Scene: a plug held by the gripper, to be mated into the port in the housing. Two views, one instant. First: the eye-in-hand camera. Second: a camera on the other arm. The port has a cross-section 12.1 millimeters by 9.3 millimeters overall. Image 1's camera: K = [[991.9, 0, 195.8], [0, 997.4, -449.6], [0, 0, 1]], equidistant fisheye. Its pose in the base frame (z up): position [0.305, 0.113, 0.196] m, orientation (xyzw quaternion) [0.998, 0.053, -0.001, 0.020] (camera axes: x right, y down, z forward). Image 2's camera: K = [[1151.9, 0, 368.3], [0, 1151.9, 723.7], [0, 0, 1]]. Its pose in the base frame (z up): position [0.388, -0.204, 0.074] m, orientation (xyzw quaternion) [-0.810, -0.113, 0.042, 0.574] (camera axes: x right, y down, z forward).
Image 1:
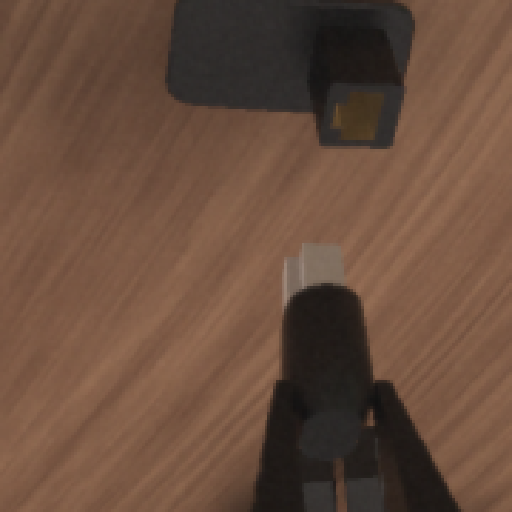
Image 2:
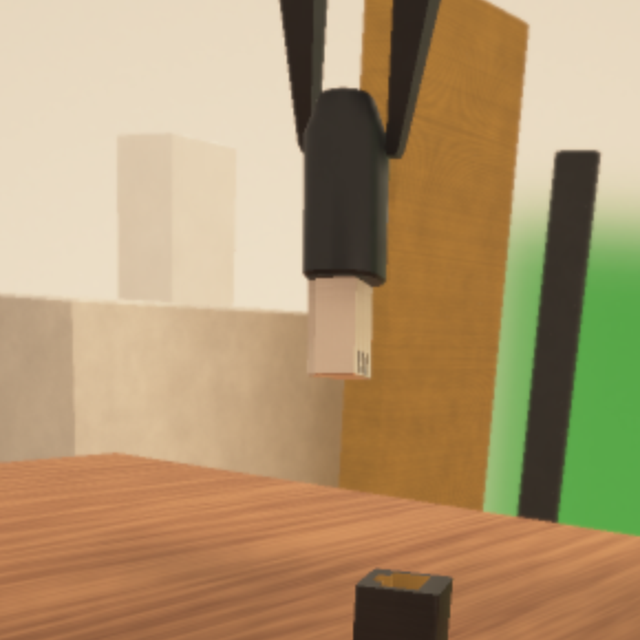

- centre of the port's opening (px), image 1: [362, 116]
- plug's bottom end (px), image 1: [316, 268]
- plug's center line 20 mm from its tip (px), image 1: [322, 340]
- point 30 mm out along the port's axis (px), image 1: [386, 209]
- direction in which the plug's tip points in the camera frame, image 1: [0.06, 0.07, 1.00]
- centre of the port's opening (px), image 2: [405, 581]
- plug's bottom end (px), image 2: [343, 377]
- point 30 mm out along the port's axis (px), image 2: [418, 411]
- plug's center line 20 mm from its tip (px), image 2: [345, 248]
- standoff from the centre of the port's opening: 35.3 mm
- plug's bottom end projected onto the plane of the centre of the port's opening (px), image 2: [332, 585]
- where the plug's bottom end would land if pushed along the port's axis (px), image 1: [299, 154]
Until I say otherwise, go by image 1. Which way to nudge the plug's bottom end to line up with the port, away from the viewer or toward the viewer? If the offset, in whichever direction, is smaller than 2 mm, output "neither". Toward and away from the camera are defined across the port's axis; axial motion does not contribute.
toward
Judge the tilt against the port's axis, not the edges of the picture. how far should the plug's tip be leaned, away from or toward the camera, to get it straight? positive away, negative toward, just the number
-7°
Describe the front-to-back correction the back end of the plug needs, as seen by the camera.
Leaning away from the camera
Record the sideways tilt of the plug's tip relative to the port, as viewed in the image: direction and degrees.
Right, 2°
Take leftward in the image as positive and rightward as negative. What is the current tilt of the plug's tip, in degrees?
-2°
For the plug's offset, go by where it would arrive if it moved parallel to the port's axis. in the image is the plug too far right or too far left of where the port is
too far left
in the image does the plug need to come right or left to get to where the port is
right
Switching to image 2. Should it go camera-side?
No.
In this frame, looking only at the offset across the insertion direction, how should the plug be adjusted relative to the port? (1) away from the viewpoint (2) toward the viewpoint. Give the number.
1
